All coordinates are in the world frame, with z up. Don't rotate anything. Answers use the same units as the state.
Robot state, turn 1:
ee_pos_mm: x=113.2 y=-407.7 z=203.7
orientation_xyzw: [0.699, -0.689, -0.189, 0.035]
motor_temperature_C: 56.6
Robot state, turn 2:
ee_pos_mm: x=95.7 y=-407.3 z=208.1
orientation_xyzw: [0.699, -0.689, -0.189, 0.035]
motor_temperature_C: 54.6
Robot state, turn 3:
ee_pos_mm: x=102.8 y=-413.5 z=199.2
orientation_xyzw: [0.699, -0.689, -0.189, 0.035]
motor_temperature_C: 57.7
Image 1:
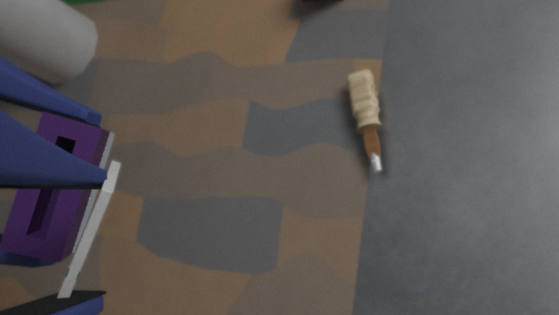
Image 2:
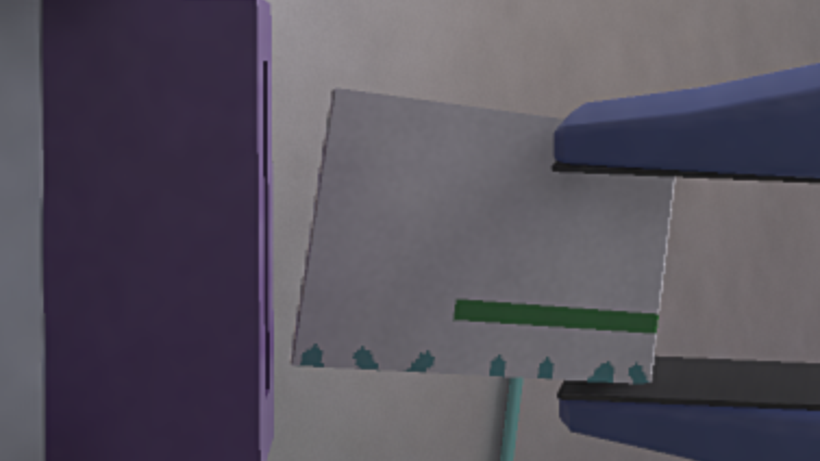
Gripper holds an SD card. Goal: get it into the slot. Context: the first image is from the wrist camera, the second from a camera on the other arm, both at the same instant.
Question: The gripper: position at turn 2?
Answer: x=95.7 y=-407.3 z=208.1
